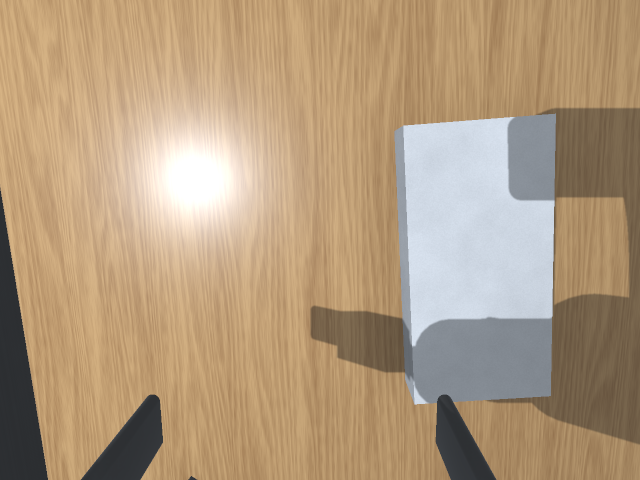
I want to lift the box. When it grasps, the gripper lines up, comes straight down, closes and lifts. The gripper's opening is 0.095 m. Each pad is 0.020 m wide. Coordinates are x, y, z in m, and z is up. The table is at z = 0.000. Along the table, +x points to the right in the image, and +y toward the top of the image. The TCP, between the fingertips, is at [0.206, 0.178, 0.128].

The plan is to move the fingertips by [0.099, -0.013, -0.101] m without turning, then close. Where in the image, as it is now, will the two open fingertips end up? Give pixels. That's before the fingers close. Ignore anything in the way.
[396, 338] and [557, 338]

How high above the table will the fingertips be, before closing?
0.027 m

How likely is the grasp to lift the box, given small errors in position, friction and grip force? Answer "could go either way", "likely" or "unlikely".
could go either way

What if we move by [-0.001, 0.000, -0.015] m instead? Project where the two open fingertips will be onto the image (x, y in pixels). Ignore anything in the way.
[176, 395] and [423, 395]
